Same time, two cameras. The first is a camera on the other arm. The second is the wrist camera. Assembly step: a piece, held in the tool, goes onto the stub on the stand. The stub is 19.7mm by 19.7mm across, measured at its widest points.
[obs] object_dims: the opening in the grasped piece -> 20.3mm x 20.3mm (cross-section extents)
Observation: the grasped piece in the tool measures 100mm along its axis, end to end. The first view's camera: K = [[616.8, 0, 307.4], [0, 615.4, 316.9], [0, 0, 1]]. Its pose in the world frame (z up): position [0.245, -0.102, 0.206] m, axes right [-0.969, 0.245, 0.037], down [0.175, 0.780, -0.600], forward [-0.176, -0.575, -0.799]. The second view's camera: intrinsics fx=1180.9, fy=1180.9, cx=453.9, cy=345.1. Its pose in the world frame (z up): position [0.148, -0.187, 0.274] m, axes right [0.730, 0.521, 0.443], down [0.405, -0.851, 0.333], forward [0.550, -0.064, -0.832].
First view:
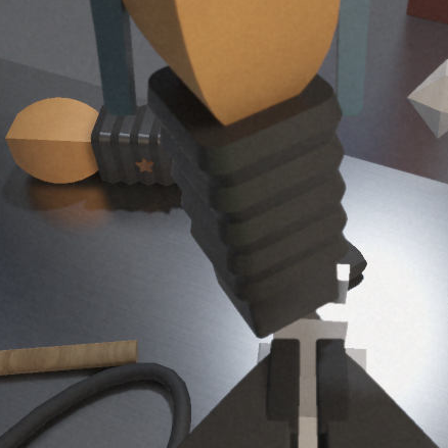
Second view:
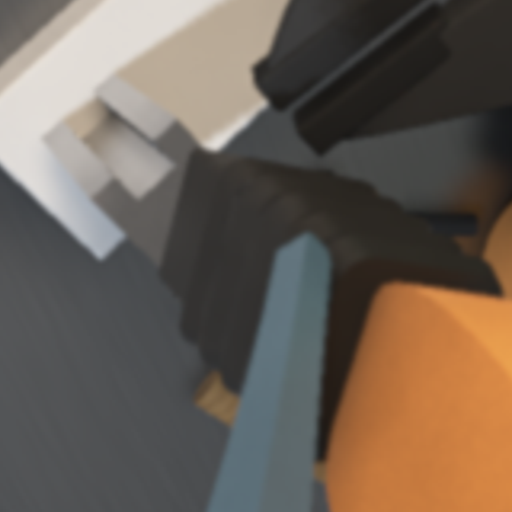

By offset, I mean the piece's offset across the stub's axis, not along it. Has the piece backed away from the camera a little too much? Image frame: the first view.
No

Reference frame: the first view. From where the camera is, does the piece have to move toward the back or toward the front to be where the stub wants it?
back

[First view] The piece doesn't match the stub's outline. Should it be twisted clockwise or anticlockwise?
clockwise

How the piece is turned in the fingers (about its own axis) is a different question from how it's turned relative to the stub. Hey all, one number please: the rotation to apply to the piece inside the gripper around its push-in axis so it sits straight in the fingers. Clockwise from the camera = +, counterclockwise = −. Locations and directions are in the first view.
30°

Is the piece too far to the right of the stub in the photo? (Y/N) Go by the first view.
N

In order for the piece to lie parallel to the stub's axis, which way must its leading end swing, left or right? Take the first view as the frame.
Left

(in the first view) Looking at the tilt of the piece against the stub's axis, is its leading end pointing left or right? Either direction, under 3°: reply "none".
Right
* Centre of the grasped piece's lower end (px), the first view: (277, 288)
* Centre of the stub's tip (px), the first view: (312, 290)
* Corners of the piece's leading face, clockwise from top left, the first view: (215, 280), (293, 241), (342, 297), (259, 341)
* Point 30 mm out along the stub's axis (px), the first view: (317, 207)
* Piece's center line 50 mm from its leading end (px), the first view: (245, 123)
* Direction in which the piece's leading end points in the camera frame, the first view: [0.09, 0.60, 0.80]
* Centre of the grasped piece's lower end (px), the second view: (239, 225)
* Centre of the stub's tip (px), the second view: (174, 200)
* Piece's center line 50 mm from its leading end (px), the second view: (372, 343)
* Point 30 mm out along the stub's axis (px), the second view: (223, 246)
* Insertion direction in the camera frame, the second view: [-0.44, -0.33, 0.83]
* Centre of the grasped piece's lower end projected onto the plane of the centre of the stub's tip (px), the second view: (229, 217)
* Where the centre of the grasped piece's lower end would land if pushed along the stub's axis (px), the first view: (277, 302)

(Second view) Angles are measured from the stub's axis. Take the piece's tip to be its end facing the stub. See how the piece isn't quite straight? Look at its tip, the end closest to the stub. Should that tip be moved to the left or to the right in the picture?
Right

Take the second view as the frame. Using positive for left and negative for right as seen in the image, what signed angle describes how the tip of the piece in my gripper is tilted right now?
4°

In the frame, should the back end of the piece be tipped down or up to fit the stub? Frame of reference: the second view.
up
